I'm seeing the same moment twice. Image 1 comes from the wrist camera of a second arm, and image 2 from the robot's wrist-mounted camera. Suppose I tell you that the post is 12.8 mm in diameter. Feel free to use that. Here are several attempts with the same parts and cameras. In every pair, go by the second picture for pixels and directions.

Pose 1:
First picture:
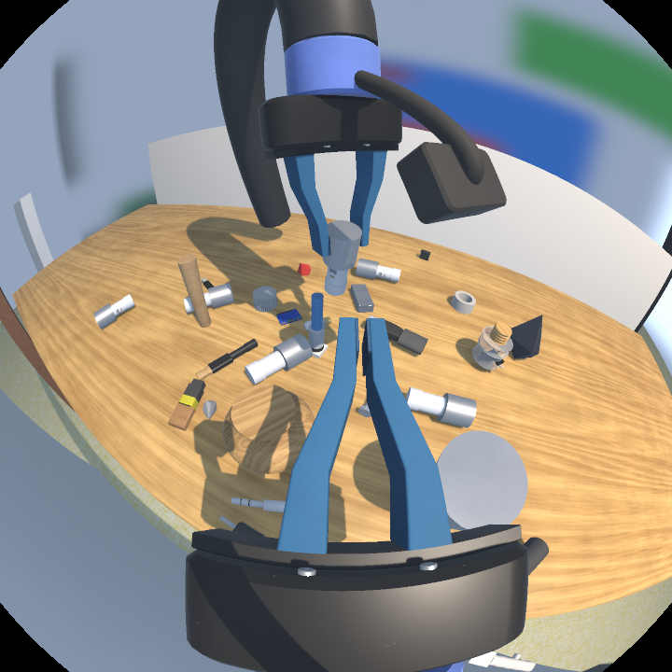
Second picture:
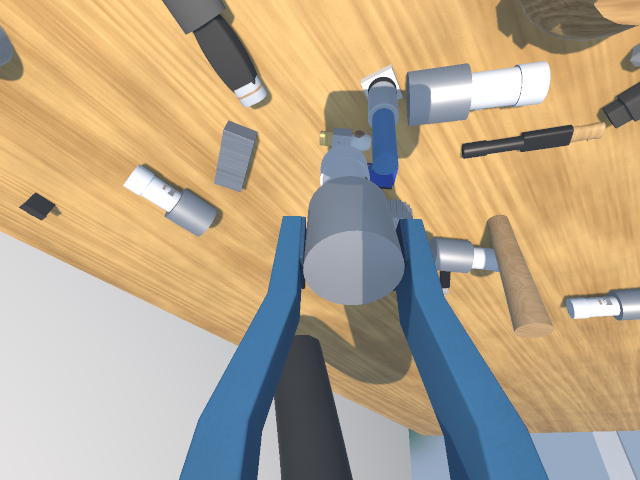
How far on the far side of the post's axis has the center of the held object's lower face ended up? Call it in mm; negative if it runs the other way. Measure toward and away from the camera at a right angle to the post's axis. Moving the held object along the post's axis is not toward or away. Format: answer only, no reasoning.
-2.2
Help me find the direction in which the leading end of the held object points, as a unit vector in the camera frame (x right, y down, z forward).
[0.02, -0.61, 0.79]

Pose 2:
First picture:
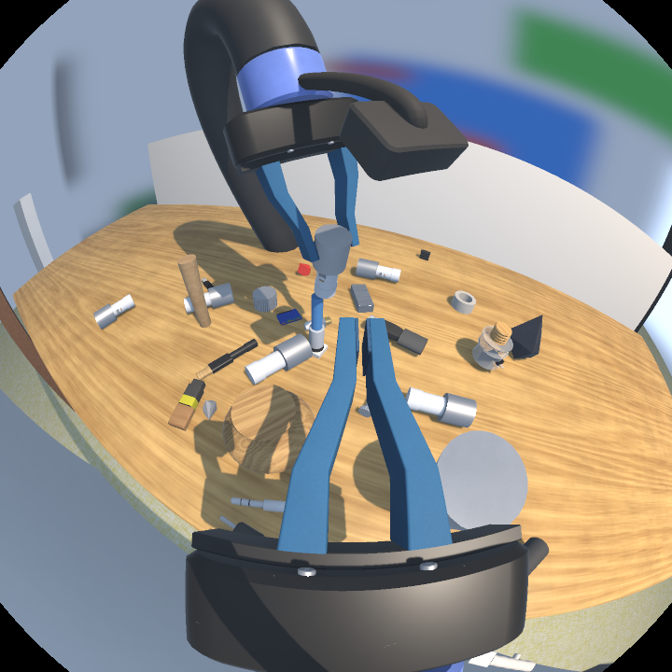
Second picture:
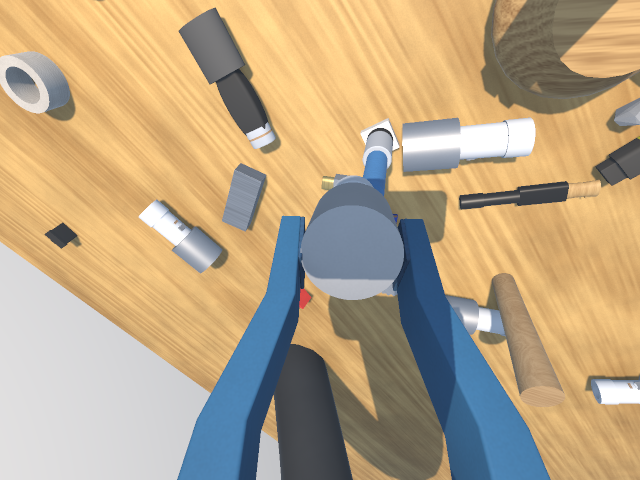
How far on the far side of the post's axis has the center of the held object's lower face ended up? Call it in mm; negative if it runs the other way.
+1.6
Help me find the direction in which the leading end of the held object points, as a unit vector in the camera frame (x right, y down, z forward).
[0.10, -0.36, 0.93]
